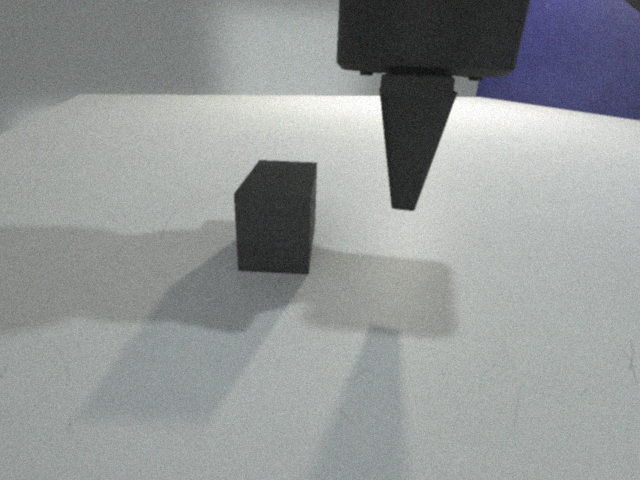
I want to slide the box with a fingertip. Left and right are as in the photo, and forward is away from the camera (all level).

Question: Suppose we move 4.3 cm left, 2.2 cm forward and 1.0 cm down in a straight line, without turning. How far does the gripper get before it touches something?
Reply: About 3.6 cm
